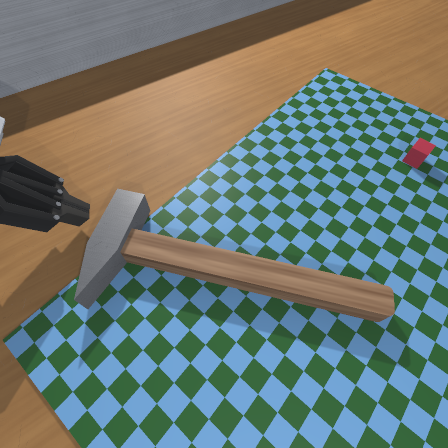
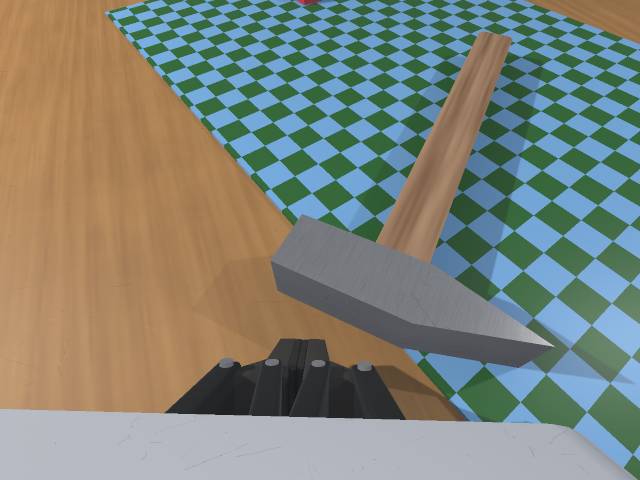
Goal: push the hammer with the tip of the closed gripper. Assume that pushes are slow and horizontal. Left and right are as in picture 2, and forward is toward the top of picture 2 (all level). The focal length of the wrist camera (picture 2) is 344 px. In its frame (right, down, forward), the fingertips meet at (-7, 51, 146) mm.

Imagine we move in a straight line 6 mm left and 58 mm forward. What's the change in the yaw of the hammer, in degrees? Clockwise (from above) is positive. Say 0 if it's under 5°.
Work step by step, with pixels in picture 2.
The push goes from (302, 360) to (294, 246).
In picture 2, it goes mostly up.
The center of mass is at (390, 263).
The push's line passes left of the center of mass.
Pushing up, left of the center of mass, turns it clockwise.
Answer: 25
